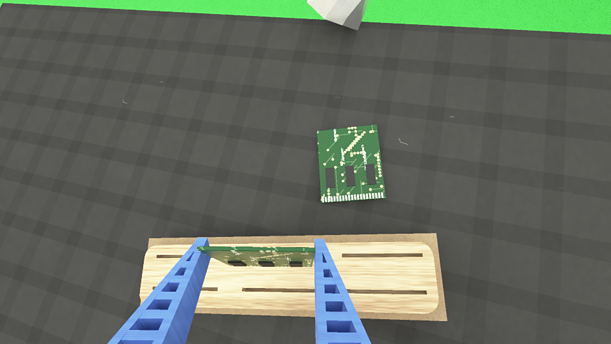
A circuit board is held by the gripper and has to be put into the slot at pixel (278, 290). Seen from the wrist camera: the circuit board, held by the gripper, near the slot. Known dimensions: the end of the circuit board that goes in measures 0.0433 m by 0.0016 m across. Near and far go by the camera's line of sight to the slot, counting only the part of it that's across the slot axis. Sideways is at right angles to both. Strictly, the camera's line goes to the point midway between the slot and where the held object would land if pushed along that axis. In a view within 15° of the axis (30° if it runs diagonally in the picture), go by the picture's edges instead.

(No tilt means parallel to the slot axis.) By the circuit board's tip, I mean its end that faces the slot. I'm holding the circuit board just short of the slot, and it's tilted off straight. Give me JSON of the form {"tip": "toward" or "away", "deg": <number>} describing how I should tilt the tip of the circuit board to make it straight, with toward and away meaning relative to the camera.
{"tip": "toward", "deg": 13}
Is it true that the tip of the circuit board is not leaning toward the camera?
Yes
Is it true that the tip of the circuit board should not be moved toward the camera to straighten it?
No
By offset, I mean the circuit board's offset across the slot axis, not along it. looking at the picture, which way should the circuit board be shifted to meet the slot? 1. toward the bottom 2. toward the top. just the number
1
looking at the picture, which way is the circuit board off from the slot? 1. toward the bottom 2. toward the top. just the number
2
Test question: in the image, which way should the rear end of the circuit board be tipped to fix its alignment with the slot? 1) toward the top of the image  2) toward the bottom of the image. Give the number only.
2
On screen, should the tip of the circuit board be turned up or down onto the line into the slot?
up
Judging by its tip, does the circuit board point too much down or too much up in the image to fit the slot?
down
